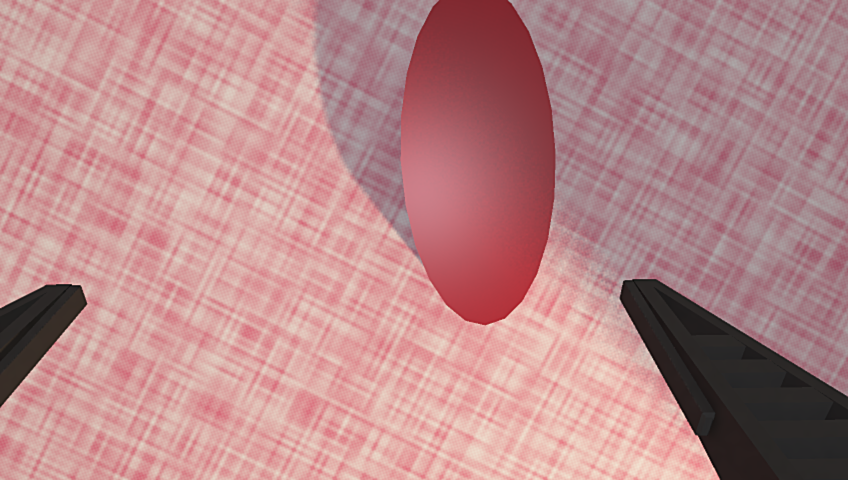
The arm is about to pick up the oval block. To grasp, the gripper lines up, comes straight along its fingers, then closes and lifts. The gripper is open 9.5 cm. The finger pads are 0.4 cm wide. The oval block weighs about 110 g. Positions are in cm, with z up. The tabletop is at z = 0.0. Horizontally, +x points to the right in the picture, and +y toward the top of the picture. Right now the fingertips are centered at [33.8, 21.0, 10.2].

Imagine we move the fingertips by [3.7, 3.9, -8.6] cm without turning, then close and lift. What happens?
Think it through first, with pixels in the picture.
Open fingertips: [347, 130] and [637, 129]
Their height above the table: 1.6 cm
Way in: clear.
The fingers overlap it by 2.2 cm from their tips.
Width at the pads: 4.5 cm
Once gripped, the pads press on it head-on.
Weight: about 110 g
Center of mass: [472, 161]
The pads can hold that.
Answer: It's held firmly, and lifts cleanly.
